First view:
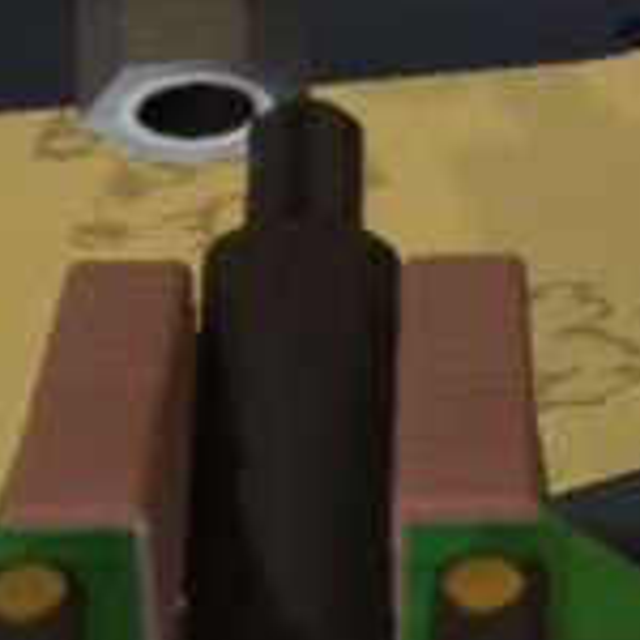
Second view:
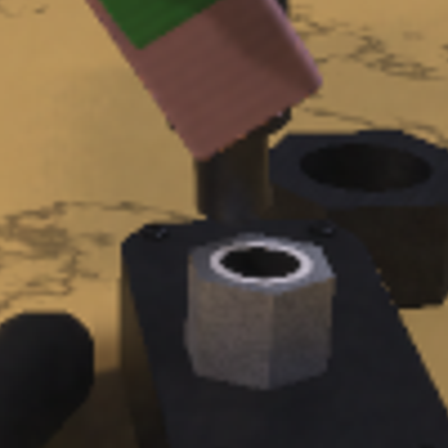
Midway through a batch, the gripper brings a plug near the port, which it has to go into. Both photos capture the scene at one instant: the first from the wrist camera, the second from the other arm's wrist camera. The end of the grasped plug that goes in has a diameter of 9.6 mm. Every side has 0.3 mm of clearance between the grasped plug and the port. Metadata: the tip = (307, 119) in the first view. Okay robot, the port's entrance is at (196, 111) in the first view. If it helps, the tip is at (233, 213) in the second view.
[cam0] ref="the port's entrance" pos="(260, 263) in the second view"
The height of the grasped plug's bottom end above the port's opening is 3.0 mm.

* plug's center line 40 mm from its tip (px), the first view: (292, 583)
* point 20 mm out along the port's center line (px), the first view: (208, 333)
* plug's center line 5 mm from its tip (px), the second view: (231, 179)
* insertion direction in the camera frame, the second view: [0.01, 0.90, 0.44]
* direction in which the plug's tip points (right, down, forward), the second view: [0.10, 0.85, 0.52]
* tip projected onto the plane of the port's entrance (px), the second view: (232, 235)
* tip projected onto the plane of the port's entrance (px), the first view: (304, 88)
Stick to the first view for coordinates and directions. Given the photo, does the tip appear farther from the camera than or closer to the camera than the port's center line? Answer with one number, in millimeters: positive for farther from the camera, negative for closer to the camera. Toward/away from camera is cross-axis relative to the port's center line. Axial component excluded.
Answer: -2.7
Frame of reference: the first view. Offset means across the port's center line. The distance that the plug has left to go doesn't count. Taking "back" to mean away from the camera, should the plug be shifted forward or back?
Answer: back
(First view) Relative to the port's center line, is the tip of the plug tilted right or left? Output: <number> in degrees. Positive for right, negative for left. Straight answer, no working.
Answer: 5
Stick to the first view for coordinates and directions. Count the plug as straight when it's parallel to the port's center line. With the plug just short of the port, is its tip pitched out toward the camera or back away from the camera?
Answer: Back away from the camera
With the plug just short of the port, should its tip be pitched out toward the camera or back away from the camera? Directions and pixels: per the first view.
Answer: Out toward the camera
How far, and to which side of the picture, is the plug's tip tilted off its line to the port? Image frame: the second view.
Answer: 5° to the right
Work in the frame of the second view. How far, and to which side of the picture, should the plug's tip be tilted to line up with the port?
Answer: 5° to the left
